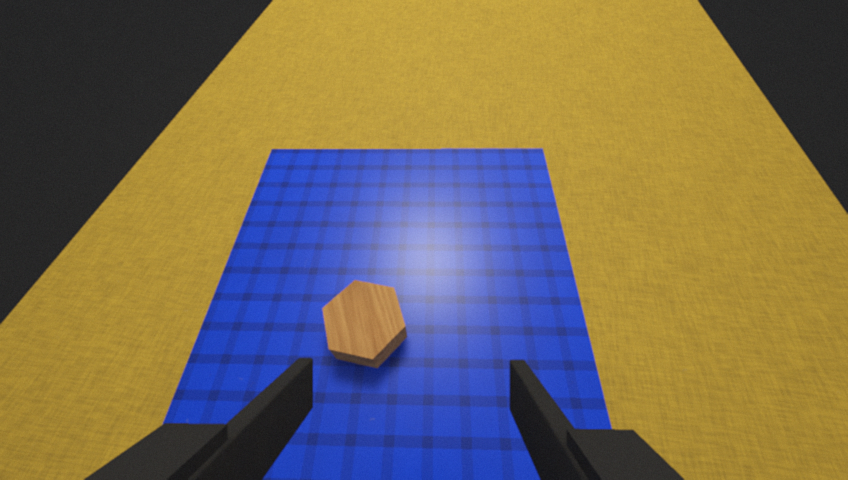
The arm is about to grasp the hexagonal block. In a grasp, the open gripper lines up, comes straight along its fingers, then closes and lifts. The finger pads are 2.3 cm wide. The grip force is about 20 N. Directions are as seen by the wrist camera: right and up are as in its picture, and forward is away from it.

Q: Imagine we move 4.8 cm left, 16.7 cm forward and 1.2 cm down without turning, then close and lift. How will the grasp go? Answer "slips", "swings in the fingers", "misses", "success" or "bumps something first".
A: success

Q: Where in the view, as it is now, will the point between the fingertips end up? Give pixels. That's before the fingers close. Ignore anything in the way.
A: (365, 322)

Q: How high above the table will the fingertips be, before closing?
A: 1.3 cm

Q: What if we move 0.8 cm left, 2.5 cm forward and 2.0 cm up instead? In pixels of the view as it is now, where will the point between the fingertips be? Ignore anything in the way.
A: (396, 325)

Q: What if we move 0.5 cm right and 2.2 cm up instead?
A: (421, 333)

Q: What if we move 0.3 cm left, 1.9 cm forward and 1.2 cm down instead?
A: (405, 392)

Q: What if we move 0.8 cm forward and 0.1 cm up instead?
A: (411, 375)
